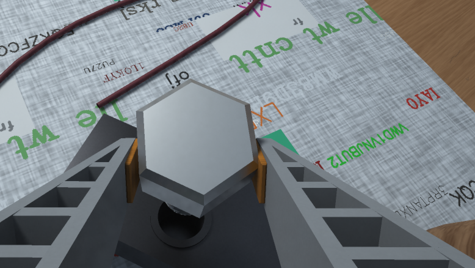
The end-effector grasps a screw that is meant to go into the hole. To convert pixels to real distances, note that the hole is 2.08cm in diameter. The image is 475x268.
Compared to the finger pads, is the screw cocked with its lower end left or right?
Left

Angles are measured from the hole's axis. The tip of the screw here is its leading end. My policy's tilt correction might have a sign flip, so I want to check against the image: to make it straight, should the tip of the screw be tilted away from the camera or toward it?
The tip should be tilted toward the camera.

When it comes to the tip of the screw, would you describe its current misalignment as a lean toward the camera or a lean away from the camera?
Away

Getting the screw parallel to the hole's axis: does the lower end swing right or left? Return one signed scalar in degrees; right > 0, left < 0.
-1

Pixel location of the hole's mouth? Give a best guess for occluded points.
[181, 216]

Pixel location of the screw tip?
[187, 190]

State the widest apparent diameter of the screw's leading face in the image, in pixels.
47

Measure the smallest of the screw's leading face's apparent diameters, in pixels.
46

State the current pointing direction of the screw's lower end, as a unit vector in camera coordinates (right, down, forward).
[-0.04, 0.39, 0.92]

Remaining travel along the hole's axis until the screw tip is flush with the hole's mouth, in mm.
30 mm

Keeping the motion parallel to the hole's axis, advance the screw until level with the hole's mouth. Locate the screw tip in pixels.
[181, 216]

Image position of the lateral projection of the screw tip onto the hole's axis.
[187, 190]
